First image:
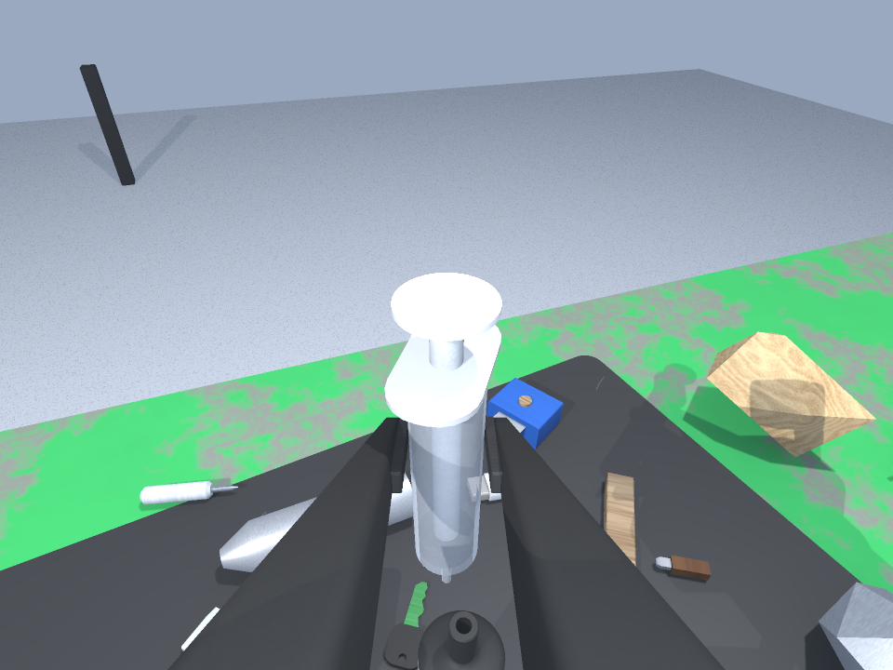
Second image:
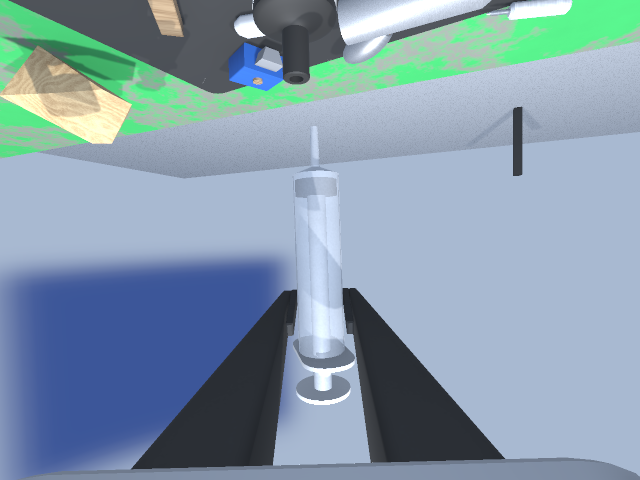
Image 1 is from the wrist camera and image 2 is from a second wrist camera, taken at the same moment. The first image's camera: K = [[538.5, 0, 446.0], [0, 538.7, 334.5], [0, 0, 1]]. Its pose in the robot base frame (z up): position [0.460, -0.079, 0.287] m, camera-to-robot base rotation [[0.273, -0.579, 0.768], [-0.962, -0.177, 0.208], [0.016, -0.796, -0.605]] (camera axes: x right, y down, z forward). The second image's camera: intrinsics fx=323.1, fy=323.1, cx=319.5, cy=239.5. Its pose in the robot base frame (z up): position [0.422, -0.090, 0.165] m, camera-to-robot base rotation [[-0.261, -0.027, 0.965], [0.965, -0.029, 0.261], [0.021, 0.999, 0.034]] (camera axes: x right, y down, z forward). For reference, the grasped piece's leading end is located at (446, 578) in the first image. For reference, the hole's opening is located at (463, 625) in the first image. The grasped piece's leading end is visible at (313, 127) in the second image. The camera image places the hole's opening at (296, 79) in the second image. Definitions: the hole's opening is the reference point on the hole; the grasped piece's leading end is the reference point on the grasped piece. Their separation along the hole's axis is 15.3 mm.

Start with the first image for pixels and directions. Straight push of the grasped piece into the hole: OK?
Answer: Not yet. Move the grasped piece 6.2 mm right and 6.8 mm toward the camera. Then push it straight in.
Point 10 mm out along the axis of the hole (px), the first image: (464, 610)
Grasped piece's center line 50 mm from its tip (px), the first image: (446, 476)
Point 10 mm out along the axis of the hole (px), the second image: (297, 106)
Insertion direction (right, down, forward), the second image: [-0.02, -1.00, -0.03]
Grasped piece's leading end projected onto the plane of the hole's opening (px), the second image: (312, 87)
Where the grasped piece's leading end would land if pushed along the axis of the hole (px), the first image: (445, 602)

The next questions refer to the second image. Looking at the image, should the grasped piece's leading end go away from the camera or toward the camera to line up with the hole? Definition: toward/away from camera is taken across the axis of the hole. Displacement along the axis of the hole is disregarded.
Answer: Toward

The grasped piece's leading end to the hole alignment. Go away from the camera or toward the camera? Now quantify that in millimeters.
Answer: Toward, 6.9 mm
